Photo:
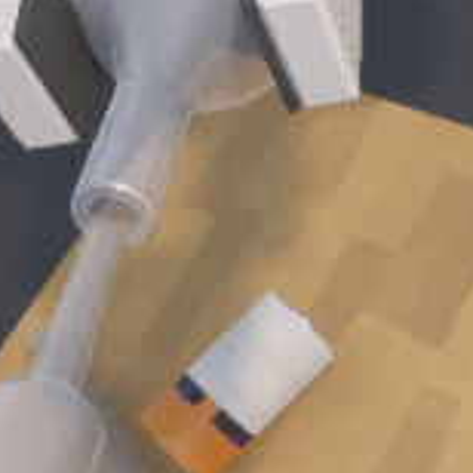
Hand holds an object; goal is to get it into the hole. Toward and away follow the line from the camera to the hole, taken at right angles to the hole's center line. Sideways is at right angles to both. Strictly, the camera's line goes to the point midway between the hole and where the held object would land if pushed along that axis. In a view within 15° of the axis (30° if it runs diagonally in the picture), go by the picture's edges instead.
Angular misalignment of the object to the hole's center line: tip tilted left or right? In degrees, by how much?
0°
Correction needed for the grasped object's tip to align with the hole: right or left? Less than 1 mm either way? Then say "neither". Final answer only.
neither
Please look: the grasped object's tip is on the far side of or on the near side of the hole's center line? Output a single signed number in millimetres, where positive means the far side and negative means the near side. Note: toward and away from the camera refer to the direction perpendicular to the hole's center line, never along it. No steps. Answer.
-8
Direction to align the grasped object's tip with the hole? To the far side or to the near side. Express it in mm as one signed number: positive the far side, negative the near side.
+8
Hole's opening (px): (112, 217)
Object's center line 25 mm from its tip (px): (35, 436)
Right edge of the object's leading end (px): (124, 245)
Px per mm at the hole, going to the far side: 7.6
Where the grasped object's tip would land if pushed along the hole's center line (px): (135, 155)
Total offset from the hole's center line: 8 mm
